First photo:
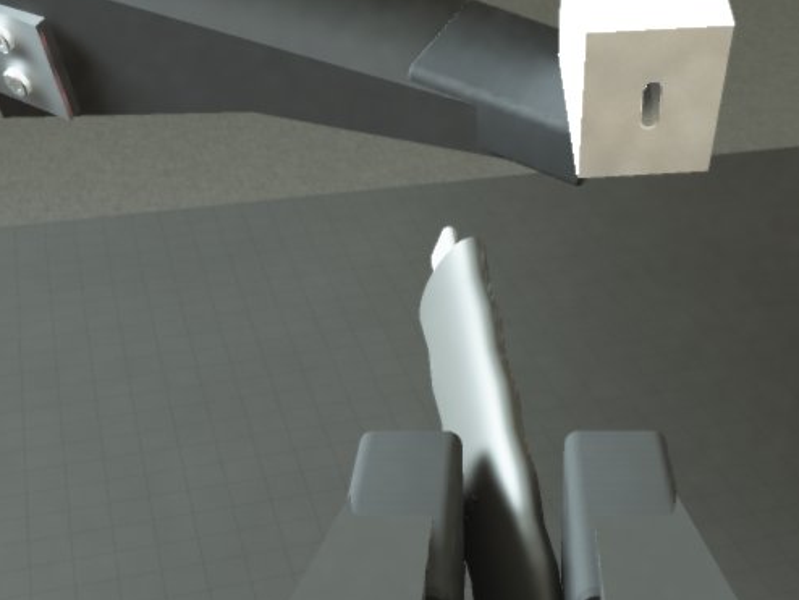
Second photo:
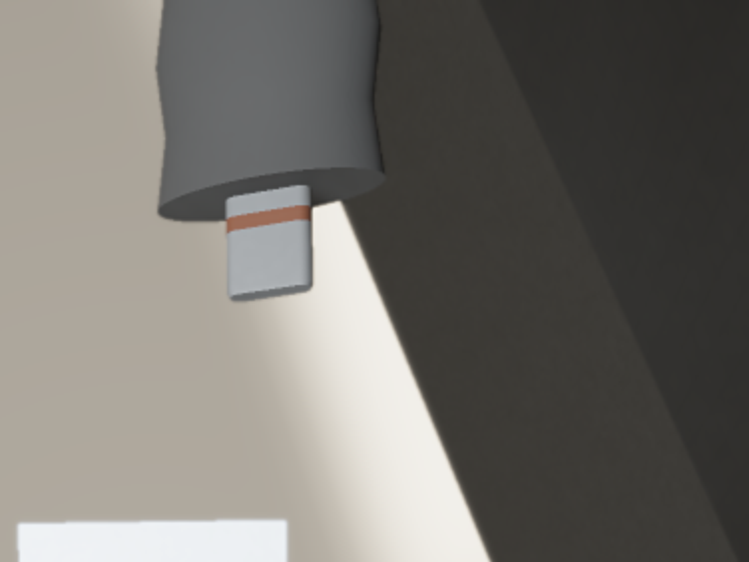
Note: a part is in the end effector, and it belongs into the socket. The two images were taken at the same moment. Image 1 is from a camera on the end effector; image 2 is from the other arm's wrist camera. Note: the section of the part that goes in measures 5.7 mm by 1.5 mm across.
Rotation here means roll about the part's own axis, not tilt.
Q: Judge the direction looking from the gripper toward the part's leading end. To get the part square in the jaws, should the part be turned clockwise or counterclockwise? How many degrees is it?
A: 22 degrees counterclockwise

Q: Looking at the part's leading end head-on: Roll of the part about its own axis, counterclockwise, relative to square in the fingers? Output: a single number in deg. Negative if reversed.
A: 22

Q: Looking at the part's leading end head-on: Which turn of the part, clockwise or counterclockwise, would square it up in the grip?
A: clockwise

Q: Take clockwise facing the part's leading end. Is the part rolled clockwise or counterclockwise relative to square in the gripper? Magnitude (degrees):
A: 22 degrees counterclockwise
